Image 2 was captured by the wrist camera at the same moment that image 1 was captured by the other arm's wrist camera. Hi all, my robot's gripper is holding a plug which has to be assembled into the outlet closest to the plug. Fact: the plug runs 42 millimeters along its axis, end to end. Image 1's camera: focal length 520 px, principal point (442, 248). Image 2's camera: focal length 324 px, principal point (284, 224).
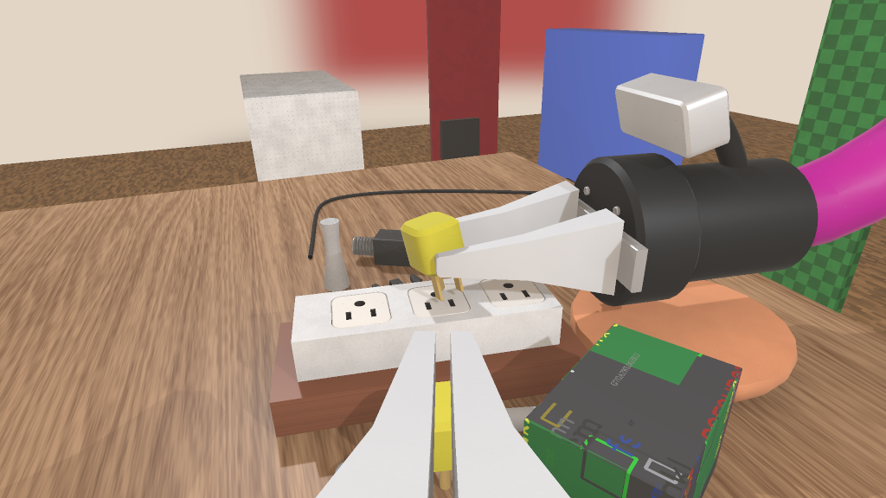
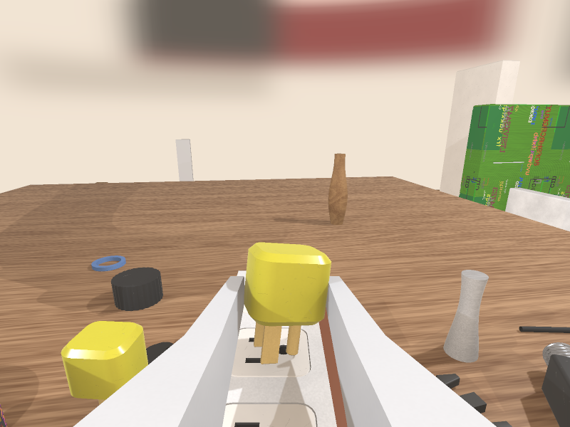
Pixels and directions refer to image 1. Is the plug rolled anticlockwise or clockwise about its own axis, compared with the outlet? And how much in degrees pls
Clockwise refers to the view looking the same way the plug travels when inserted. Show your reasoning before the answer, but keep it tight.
Across its tip, its midline runs from (434, 296) to (456, 287)
Matched to the outlet, that would run from (433, 295) to (458, 288)
So it's rolled about 16° anticlockwise
=> 16 deg anticlockwise
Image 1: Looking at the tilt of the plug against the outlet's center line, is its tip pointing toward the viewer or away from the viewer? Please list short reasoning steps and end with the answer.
Tip at (445, 292)
30 mm back along its center line: (433, 241)
If it were straight, that would be at (444, 242)
The difference has a component of 1.7 px away from the viewer
At about 0.78 px/mm, that's 1.7 / 0.78 = 2.2 mm
Its back end leans asin(2.2 / 30) = 4° that way, so its tip points toward the viewer
=> Toward
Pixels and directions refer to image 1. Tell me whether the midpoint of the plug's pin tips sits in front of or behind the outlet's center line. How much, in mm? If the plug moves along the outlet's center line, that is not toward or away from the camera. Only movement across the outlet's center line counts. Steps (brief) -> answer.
Image 1: tip at (445, 292), outlet at (438, 299)
Image 2: tip at (277, 353), outlet at (269, 349)
Let g be the gap along the axis, d the offset away from image 1's camera, and s the offset to the right in image 1
s ≈ 4.3 mm
In image 1 it looks 4.0 mm out along the axis: 0.86 g + 0.51 d = 4.0
In image 2 it looks 3.3 mm across the axis (right is positive): 0.97 d - 0.25 s = 3.3
Solving: g = 2.0 mm, d = 4.5 mm
=> 4.5 mm behind
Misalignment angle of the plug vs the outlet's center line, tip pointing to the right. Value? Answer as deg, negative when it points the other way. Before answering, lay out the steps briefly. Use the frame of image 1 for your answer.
Tip at (445, 292)
30 mm back along its center line: (433, 241)
If it were straight, that would be at (444, 242)
The difference has a component of 11.5 px to the left
At about 1.91 px/mm, that's 11.5 / 1.91 = 6.0 mm
Its back end leans asin(6.0 / 30) = 12° that way, so its tip points to the right
=> 12
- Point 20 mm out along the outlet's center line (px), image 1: (437, 266)
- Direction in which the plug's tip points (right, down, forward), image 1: [0.22, 0.91, 0.35]
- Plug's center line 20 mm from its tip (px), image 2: (283, 304)
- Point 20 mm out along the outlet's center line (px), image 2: (268, 306)
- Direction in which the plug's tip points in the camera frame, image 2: [-0.11, 0.99, 0.11]
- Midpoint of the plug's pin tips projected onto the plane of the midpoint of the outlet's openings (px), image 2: (277, 358)
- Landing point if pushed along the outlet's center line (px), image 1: (445, 295)
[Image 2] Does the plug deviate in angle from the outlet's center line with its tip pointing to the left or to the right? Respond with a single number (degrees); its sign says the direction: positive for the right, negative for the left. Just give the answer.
-7
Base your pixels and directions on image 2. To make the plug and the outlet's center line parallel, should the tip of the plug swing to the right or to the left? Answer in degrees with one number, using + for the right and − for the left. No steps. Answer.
7
